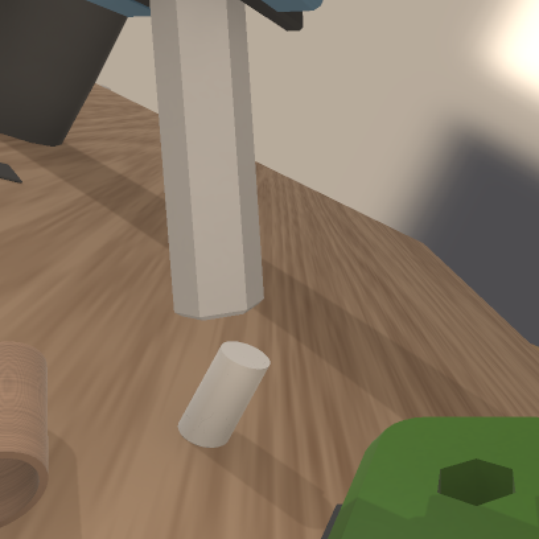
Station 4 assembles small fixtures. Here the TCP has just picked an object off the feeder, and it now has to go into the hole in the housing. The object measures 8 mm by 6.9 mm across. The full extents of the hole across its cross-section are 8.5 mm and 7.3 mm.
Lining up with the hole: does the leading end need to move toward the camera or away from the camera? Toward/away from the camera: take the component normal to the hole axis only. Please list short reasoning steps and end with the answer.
Leading end at [221, 309], hole at [476, 480]
Gap along the axis ≈ 16.5 mm
Pushed straight in, it lands at [221, 477]
Its miss has a component of 35.0 px away from the camera
Scale that way ≈ 5.36 px/mm
Offset = 35.0 / 5.36 = 6.5 mm
So: Toward

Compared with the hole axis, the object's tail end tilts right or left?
Left

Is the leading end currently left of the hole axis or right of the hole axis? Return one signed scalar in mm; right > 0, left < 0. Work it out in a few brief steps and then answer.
Leading end at [221, 309], hole at [476, 480]
Gap along the axis ≈ 16.5 mm
Pushed straight in, it lands at [221, 477]
Its miss has a component of 256.6 px left
Scale that way ≈ 10.57 px/mm
Offset = 256.6 / 10.57 = 24.3 mm
So: -24.3

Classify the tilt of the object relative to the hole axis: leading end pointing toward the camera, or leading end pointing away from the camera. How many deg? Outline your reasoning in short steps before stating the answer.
Leading end at [221, 309]
20 mm back along its center line: [206, 104]
If it were straight, that would be at [220, 106]
The difference has a component of 3.8 px toward the camera
At about 3.08 px/mm, that's 3.8 / 3.08 = 1.2 mm
Its tail end leans asin(1.2 / 20) = 3° that way, so its leading end points away from the camera
So: Away, 3°

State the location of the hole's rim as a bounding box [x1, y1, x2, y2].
[437, 459, 515, 504]

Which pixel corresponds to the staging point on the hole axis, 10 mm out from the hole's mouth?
[476, 378]

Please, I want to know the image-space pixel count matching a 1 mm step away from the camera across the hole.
5.9
